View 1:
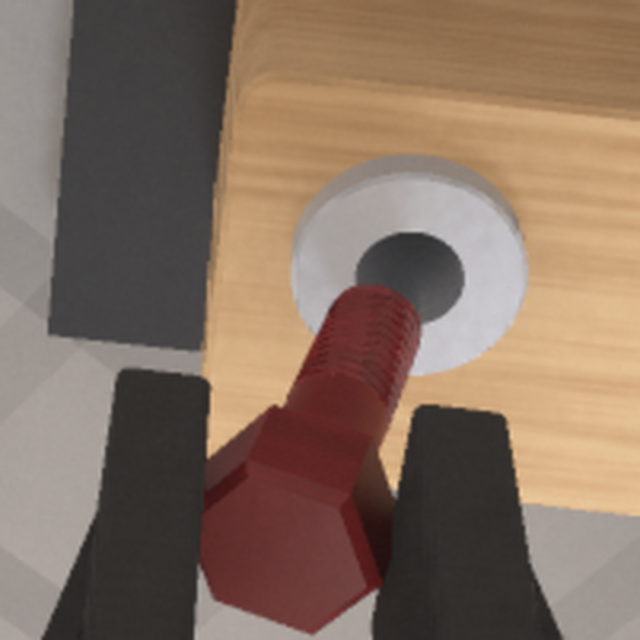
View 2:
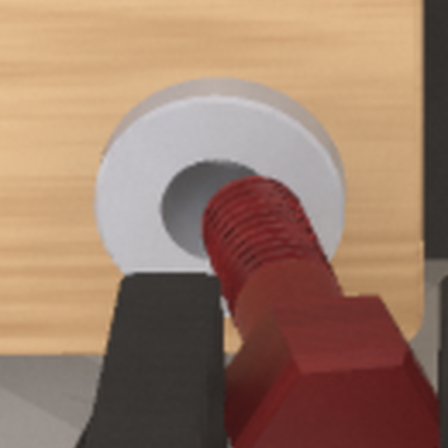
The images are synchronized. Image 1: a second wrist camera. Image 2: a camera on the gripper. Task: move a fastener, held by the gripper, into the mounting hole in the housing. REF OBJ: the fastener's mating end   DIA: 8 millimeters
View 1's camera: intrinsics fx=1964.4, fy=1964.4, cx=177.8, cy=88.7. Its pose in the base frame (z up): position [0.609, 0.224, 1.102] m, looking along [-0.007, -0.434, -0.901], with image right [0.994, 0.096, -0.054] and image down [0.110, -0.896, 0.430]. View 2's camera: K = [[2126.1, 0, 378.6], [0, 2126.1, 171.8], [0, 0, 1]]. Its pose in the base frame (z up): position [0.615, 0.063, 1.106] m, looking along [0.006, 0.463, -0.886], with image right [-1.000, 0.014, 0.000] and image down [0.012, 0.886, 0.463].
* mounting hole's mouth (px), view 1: (409,279)
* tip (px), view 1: (375,324)
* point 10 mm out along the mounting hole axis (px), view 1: (416,346)
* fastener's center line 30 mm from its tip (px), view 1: (279,549)
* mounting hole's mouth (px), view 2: (219,211)
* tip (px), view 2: (250,220)
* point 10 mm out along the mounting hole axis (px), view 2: (210,277)
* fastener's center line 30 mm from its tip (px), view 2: (344,438)
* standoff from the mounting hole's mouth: 4.7 mm
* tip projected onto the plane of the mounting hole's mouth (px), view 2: (254,190)
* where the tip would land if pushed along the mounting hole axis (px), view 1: (373,293)
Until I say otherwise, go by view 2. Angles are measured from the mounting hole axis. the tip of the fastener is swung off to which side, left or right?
left
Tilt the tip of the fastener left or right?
Right
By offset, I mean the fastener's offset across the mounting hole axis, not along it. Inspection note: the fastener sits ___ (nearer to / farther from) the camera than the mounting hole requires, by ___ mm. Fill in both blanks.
Nearer to, 2.2 mm
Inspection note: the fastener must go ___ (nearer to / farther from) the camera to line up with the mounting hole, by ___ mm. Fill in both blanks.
Farther from, 2.2 mm
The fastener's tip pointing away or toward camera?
away
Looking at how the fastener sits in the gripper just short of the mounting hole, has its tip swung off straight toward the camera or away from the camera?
Its tip has swung 3° away from the camera.
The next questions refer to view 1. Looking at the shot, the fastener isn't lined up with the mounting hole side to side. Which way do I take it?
Right
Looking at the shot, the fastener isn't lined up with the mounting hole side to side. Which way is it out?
Left
